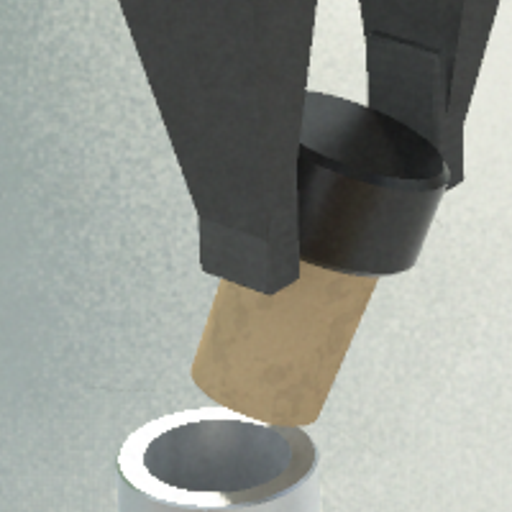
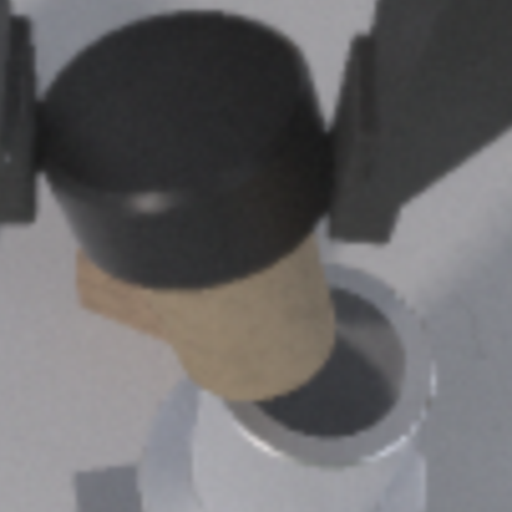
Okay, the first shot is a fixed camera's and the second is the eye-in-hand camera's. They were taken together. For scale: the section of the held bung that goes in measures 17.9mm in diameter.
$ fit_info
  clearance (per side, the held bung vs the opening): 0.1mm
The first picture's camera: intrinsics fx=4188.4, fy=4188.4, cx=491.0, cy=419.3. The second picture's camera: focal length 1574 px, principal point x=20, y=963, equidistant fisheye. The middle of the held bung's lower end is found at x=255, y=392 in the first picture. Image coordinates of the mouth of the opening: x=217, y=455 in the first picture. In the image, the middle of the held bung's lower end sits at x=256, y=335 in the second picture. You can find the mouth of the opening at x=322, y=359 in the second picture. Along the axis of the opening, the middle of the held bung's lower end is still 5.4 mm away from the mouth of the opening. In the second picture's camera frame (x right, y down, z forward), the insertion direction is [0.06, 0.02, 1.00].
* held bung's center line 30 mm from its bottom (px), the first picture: x=338, y=175
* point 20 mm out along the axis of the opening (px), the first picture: x=211, y=310
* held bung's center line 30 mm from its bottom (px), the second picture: x=183, y=140
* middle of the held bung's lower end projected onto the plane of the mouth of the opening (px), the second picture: x=251, y=355
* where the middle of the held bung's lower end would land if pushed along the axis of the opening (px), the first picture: x=256, y=430
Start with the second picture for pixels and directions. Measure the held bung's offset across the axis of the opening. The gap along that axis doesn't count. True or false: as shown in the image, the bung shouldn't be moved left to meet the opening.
True
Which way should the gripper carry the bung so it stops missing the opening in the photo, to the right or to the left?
It should carry it to the right.
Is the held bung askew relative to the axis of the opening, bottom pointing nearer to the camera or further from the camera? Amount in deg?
nearer, 9°
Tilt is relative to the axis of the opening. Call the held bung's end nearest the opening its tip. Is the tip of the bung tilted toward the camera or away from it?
toward
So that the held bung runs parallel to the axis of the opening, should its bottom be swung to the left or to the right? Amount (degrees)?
left, 20°
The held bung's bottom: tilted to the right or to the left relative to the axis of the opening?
right
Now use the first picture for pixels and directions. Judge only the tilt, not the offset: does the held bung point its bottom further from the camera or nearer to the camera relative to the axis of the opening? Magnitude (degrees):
nearer, 5°
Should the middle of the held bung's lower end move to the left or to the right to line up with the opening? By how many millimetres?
left, 4.9 mm
